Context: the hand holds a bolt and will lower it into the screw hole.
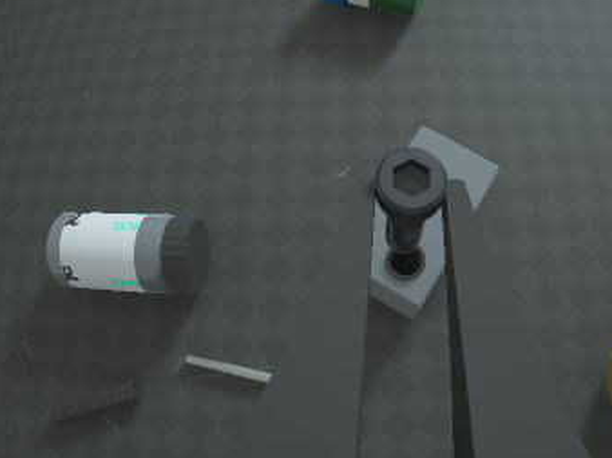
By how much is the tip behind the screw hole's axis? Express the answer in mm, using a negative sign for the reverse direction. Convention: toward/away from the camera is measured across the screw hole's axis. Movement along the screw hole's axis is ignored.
-1.7
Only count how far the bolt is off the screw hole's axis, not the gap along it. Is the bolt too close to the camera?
Yes.
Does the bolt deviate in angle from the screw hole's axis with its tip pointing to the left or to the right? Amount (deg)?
0°
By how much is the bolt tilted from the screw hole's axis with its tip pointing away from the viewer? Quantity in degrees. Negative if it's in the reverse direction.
0
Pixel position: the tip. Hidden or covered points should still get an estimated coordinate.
[402, 237]
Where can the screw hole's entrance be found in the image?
[405, 260]
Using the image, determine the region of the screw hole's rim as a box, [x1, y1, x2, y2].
[389, 244, 421, 275]
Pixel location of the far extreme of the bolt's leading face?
[405, 221]
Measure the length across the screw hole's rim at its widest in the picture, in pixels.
32
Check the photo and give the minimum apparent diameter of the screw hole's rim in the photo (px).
31
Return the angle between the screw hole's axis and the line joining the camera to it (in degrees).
15
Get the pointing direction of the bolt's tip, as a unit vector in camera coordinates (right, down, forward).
[-0.03, 0.38, 0.92]
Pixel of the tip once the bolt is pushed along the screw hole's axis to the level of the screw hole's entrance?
[399, 263]
